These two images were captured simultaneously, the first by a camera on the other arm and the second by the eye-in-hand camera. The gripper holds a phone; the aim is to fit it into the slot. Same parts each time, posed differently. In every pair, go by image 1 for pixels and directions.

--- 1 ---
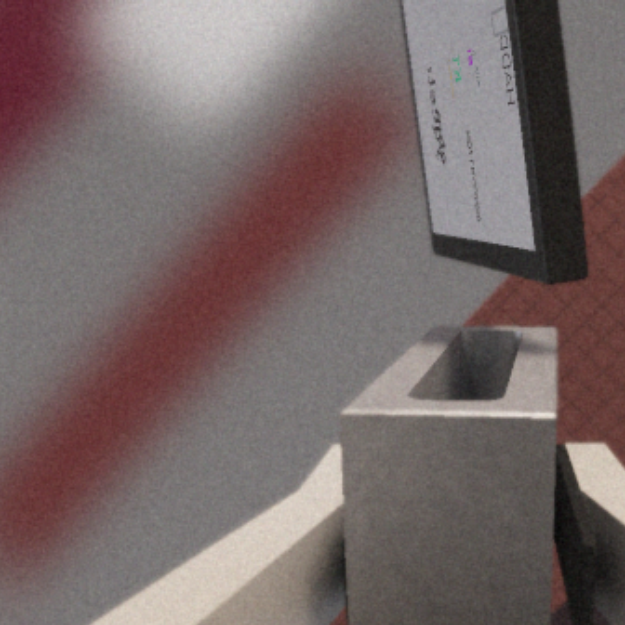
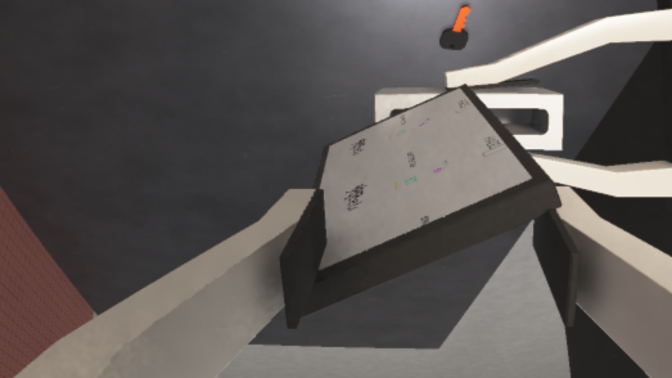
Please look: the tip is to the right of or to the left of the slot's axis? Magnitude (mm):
Right, 3.4 mm

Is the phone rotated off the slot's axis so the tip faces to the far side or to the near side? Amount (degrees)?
Far side, 4.3°

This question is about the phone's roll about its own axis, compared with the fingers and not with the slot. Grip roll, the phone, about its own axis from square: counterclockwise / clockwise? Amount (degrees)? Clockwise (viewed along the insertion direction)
Counterclockwise, 22.7°

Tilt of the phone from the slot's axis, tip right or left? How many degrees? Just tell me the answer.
Right, 6.9°

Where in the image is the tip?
[498, 264]

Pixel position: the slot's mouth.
[477, 357]

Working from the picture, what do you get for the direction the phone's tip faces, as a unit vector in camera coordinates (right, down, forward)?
[0.12, 0.92, 0.37]

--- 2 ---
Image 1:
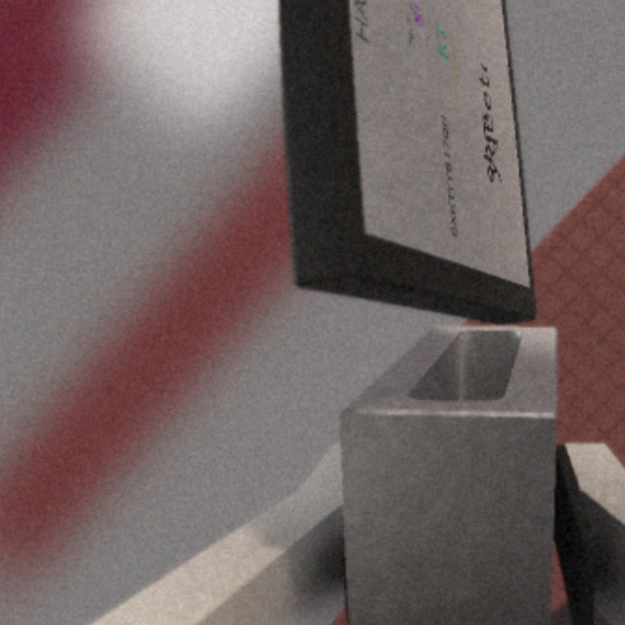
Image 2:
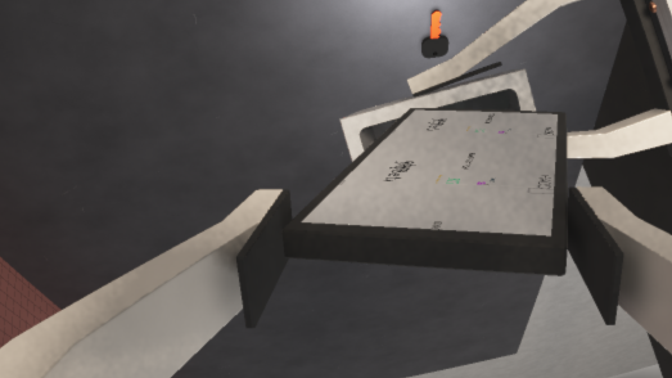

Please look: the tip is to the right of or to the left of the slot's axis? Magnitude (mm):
Left, 4.8 mm

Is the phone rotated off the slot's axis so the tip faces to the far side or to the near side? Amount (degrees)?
Near side, 12.4°

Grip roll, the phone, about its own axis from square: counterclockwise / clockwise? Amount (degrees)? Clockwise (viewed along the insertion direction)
Counterclockwise, 0.9°

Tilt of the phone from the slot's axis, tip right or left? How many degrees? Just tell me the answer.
Right, 4.7°

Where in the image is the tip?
[442, 307]

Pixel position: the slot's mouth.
[477, 357]

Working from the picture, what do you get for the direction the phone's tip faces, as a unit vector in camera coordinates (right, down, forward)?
[0.08, 0.99, 0.09]

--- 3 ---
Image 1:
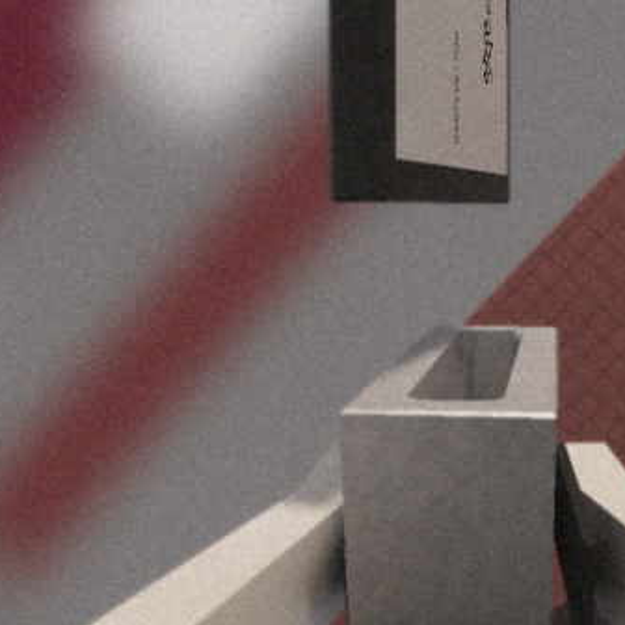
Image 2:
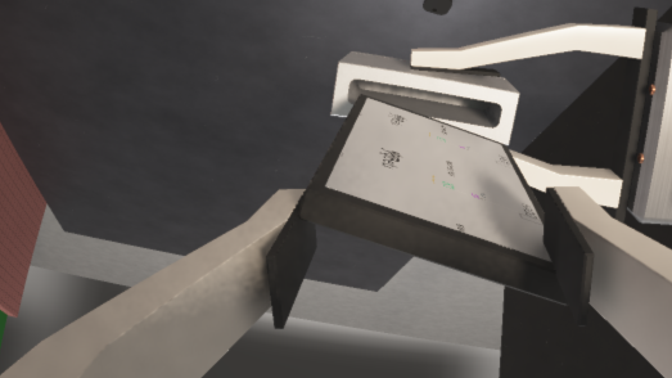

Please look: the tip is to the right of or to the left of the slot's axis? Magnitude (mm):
Left, 5.7 mm

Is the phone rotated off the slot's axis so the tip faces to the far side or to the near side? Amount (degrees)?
Far side, 0.4°

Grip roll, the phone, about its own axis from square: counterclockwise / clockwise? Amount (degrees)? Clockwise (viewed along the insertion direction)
Clockwise, 20.4°

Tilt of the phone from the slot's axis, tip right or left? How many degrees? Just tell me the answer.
Right, 0.1°

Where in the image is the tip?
[438, 202]

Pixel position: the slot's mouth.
[477, 357]

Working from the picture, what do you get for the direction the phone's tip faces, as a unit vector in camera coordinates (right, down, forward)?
[0.00, 0.95, 0.31]

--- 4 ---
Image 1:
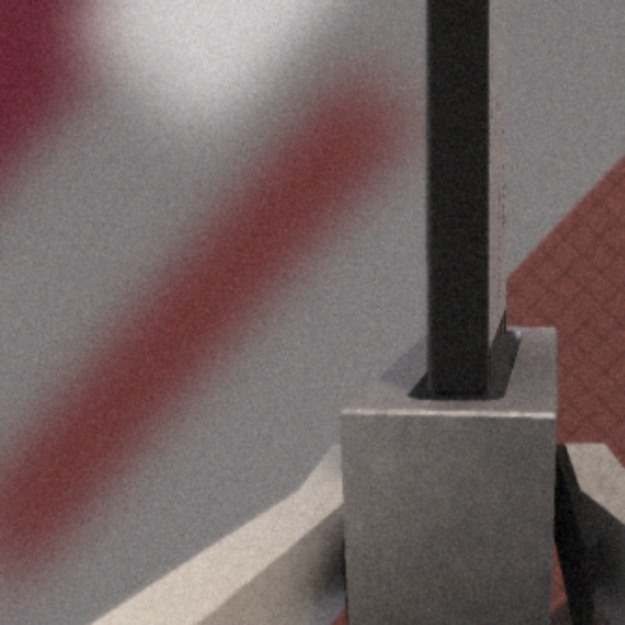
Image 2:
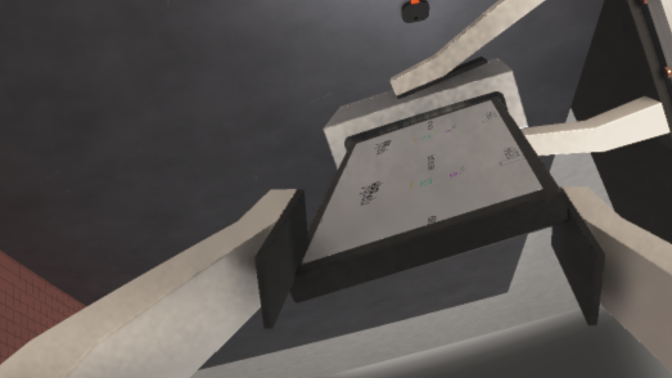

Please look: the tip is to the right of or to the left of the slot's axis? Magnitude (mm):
Left, 0.3 mm

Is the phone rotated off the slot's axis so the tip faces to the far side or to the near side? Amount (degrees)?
0.0°

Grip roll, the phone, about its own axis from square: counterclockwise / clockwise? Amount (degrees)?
Counterclockwise, 17.8°

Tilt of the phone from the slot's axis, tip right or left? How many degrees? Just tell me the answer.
0.0°

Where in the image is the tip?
[475, 356]

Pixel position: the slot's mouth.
[477, 357]

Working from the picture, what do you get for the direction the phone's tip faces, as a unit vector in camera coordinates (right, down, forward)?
[0.00, 0.95, 0.30]

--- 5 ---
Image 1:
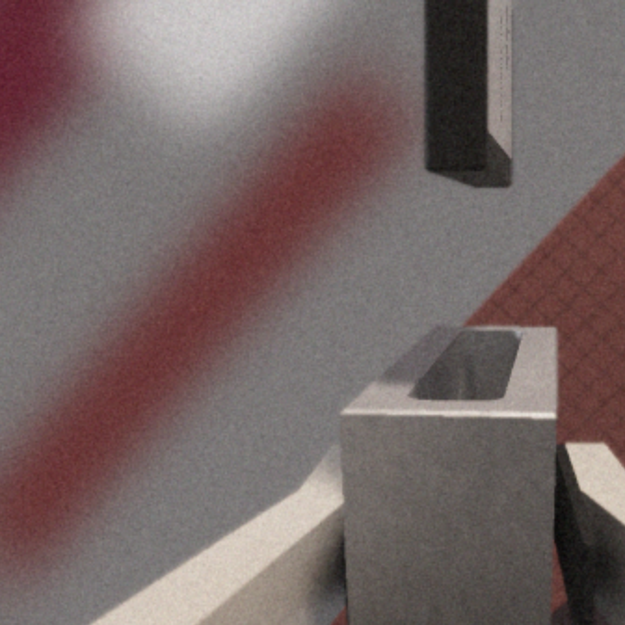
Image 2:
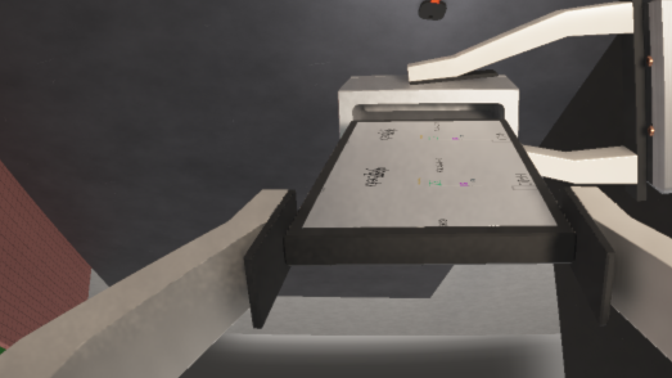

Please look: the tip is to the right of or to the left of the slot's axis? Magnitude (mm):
0.0 mm

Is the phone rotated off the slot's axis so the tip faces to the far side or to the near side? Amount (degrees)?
0.0°

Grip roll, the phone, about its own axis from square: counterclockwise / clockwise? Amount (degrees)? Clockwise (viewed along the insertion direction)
0.0°

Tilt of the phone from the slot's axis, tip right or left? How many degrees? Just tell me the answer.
0.0°

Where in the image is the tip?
[477, 181]

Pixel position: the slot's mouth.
[477, 357]

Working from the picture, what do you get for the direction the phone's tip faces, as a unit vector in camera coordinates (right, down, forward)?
[0.00, 0.95, 0.30]
